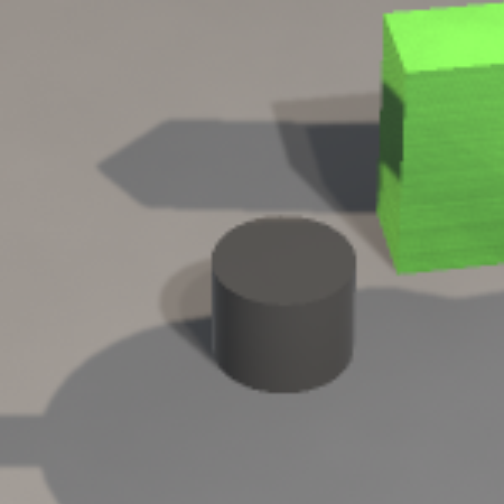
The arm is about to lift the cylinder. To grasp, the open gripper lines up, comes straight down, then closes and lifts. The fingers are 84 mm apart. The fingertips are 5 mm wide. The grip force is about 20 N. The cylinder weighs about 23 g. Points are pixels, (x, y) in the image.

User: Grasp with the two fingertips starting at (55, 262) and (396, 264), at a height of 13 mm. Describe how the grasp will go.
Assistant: A finger catches its edge, and pushes it aside.
